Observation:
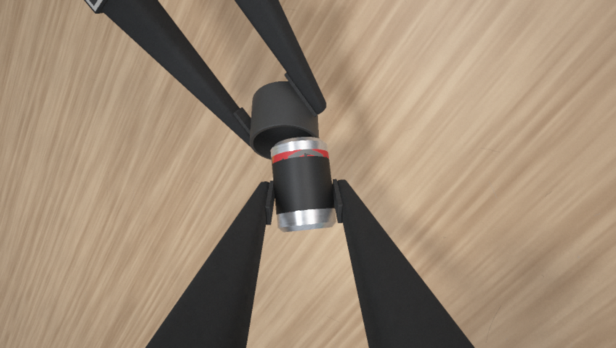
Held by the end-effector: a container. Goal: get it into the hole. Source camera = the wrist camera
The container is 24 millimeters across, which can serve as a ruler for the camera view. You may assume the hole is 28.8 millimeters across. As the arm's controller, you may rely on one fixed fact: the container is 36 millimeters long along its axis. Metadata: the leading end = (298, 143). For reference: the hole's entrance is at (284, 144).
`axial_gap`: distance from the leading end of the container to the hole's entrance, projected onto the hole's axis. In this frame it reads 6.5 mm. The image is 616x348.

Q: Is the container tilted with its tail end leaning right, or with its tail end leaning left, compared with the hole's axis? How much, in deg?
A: Right, 5 degrees

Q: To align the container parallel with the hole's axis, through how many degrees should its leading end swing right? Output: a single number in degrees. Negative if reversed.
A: 5

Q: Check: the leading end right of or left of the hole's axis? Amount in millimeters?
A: Right, 6.1 mm

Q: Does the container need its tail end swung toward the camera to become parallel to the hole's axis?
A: Yes

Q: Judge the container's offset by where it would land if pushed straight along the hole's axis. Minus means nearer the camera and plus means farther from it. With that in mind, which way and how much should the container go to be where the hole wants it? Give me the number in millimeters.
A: +11.1 mm

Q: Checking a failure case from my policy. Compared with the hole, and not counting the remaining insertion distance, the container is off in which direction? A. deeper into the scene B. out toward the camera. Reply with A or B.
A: B
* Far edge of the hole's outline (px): (285, 160)
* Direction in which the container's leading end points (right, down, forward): [-0.10, -0.98, 0.17]
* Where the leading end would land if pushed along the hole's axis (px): (298, 131)
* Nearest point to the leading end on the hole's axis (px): (284, 157)
